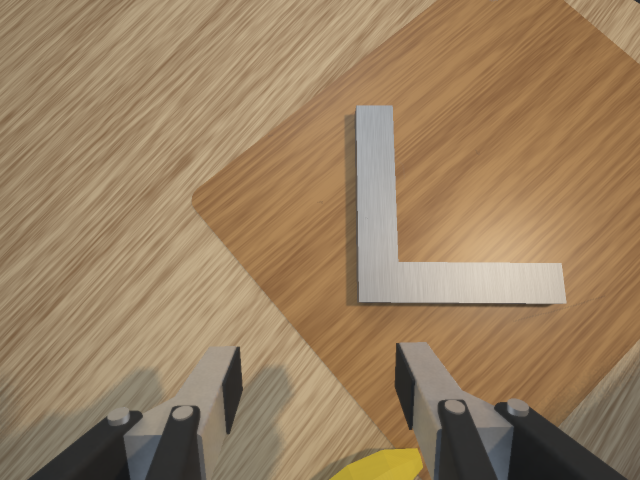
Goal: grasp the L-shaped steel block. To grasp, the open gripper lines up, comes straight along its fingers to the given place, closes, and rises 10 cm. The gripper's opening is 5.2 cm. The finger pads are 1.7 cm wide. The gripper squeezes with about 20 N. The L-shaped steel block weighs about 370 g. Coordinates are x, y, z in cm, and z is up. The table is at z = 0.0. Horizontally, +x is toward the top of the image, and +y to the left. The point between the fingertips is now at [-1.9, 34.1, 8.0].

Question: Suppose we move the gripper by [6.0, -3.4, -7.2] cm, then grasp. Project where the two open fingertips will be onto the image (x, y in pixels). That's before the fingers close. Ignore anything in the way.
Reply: [331, 238] and [424, 237]

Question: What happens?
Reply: It's held firmly, and lifts cleanly.

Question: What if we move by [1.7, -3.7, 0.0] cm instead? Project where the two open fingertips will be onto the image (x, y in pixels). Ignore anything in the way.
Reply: [349, 317] and [498, 314]

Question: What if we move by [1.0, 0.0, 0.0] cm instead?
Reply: [242, 337] and [393, 334]

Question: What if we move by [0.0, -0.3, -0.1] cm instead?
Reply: [251, 368] and [404, 364]

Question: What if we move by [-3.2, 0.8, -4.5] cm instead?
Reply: [239, 430] and [358, 427]
